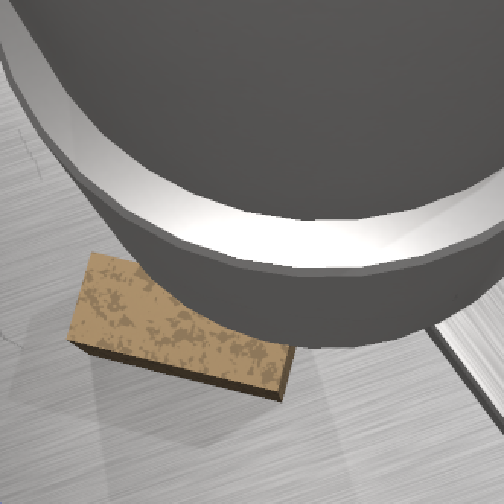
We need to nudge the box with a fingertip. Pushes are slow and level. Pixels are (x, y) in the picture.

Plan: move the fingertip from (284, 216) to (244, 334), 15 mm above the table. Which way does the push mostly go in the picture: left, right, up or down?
down

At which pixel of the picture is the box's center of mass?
(190, 329)

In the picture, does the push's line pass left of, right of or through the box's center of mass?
Right of it

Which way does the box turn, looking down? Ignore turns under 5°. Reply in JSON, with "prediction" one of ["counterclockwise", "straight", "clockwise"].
{"prediction": "clockwise"}
